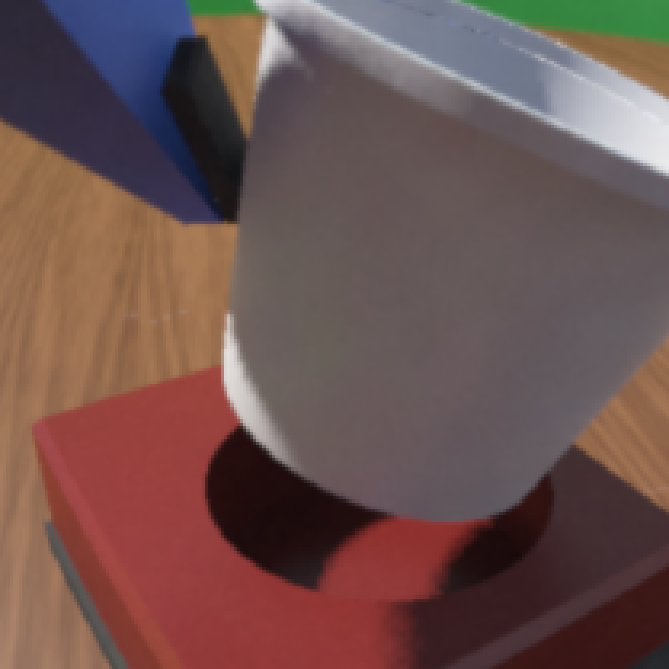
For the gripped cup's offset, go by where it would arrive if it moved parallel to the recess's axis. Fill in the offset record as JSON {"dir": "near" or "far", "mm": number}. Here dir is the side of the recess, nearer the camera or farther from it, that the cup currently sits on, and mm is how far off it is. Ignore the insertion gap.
{"dir": "far", "mm": 2.3}
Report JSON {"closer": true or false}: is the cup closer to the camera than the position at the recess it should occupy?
{"closer": false}
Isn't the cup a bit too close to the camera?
No
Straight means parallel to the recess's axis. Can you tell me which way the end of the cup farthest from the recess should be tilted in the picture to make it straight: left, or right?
Left
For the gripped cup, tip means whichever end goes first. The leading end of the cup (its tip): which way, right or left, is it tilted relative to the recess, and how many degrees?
Left, 17°
